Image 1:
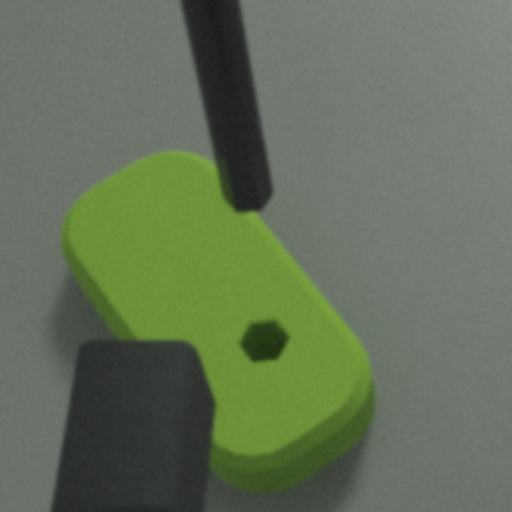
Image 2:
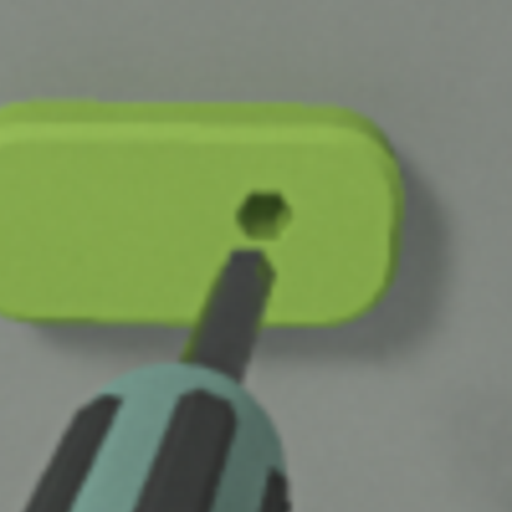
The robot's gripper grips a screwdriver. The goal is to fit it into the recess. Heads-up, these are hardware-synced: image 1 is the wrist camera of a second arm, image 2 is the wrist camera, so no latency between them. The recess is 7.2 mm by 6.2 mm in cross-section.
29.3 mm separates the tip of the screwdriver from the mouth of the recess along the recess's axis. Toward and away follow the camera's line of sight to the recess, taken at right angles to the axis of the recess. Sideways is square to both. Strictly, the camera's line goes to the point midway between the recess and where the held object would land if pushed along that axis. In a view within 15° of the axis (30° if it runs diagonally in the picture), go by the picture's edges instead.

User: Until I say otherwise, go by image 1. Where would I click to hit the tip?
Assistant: (248, 197)
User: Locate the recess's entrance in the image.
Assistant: (263, 341)
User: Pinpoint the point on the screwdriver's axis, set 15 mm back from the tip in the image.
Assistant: (232, 112)
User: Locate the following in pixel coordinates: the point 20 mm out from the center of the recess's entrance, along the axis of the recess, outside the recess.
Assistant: (238, 271)
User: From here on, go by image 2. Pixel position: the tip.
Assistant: (247, 272)
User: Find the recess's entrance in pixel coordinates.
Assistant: (265, 217)
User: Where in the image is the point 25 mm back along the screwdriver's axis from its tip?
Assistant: (221, 344)
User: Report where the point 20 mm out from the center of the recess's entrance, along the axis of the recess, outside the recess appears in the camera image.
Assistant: (269, 282)
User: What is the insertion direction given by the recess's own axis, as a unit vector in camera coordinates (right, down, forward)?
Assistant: [0.04, -0.50, 0.86]
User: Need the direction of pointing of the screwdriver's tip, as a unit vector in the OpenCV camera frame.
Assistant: [0.16, -0.39, 0.91]
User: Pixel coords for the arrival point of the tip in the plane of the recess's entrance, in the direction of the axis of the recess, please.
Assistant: (244, 176)
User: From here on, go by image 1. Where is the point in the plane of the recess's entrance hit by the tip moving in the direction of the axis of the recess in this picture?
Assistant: (283, 307)
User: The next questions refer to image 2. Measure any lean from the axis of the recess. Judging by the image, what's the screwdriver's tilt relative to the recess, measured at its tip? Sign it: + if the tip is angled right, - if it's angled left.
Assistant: 6°
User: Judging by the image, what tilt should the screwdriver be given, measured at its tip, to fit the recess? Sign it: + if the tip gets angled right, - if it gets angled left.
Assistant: -6°
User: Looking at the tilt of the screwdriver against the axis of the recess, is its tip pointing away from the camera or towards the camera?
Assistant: away
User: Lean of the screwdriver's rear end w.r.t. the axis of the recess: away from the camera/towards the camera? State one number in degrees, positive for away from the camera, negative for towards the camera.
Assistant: -7
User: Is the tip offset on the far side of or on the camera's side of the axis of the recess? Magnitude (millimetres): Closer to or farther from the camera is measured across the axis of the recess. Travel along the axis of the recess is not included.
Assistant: 5.4 mm to the camera's side
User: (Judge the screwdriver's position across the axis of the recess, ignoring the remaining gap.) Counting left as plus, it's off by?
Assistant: 2.3 mm
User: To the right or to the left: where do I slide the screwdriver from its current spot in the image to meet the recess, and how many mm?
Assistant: To the right, 2.3 mm
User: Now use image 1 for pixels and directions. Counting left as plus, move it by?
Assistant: 4.2 mm
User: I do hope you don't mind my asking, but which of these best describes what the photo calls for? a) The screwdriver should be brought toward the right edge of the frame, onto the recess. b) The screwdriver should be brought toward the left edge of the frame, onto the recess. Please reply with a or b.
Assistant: b
